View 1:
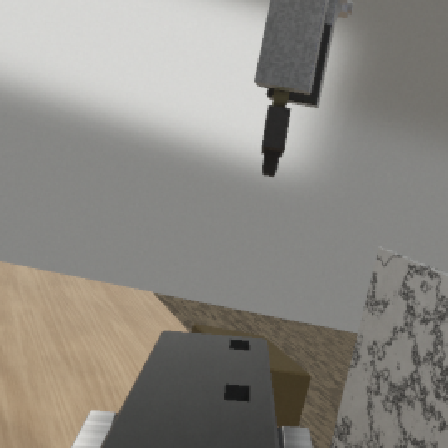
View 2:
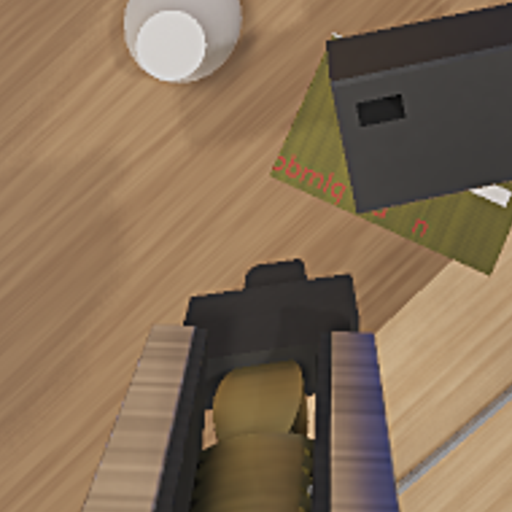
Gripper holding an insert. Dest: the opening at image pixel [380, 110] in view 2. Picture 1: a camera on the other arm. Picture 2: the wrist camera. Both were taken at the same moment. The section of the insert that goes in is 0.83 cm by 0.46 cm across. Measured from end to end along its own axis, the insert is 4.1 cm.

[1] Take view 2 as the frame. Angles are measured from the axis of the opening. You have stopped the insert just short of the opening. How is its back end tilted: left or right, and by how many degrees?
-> Left, 5°

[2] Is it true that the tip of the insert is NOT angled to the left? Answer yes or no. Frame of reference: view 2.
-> yes

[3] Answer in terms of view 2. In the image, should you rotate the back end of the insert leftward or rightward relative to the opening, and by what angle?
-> Rightward, 5°

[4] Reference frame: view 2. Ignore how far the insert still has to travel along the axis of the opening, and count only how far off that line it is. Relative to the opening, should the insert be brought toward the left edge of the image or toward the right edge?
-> It should be brought toward the right edge.

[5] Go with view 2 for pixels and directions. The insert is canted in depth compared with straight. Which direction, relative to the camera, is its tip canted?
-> Away from the camera

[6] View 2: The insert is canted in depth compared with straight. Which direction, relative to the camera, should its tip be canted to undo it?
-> Toward the camera

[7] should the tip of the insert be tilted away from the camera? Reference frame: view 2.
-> no

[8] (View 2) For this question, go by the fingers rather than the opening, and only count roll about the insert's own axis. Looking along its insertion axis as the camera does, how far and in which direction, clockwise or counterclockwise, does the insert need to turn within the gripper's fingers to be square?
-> It needs to turn 12° clockwise in the fingers.

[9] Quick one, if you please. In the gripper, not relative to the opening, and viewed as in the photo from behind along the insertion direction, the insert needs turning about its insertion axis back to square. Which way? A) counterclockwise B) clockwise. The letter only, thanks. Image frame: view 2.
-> B

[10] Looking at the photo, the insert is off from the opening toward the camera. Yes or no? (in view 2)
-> Yes
